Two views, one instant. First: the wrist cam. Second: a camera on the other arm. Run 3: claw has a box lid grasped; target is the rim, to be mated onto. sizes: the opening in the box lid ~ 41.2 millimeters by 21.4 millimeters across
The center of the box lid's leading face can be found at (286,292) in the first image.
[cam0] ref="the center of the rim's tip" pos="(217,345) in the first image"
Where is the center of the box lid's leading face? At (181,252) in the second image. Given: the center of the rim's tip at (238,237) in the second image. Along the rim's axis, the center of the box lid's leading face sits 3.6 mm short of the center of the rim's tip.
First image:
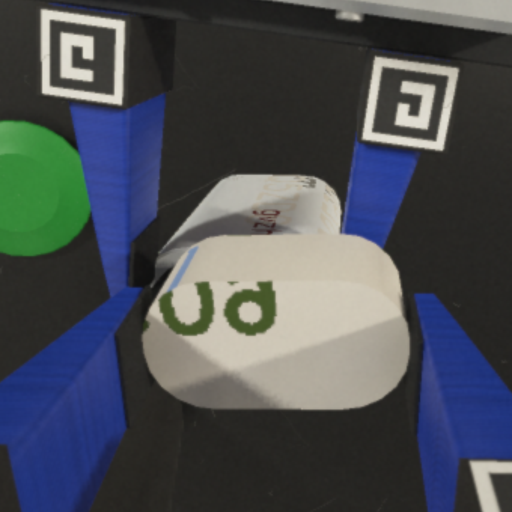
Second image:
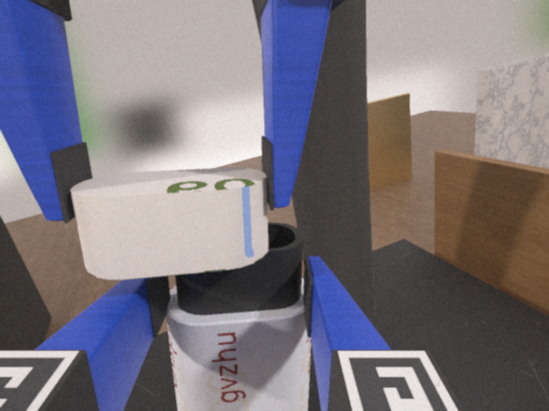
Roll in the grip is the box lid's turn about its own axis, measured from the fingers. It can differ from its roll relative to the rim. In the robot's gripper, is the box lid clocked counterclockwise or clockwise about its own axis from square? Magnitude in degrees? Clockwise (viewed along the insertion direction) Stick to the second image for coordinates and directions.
2° counterclockwise
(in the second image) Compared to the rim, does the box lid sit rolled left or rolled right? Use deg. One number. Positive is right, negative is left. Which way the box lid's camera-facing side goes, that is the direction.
2
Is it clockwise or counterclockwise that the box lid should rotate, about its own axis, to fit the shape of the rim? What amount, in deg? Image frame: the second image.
2° clockwise
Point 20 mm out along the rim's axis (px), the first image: (193,402)
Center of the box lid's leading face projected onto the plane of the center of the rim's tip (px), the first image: (288,284)
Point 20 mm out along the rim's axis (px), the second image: (236,174)
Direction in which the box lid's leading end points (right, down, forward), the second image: [0.02, 0.96, 0.29]
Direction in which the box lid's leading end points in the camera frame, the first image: [0.03, -0.34, 0.94]
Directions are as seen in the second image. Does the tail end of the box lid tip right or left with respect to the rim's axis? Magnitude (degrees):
1° left
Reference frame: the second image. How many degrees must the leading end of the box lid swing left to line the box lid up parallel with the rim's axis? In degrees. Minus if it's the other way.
1
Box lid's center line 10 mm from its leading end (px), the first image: (280,318)
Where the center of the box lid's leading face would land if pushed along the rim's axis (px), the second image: (183,264)
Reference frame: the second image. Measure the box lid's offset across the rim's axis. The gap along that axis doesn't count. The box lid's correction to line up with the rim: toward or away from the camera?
Away
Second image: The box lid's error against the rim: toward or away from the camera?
Toward
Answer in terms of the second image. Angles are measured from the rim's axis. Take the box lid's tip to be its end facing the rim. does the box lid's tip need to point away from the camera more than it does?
yes
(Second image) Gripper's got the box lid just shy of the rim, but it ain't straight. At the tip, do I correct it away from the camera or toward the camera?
Away
